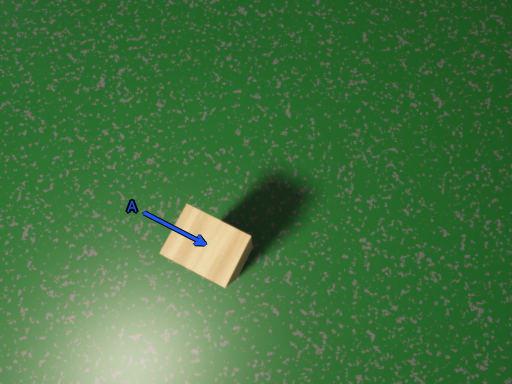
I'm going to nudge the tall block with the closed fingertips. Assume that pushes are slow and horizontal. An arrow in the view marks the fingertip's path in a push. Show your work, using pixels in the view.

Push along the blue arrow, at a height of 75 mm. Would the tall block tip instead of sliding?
Center of mass: (217, 249)
Path: (144, 213) to (204, 243)
The push is 75 mm up, and the edge of the base is 14 mm past the center of mass.
Tipping takes table friction over about 0.2, and most tables have more.
Answer: Yes
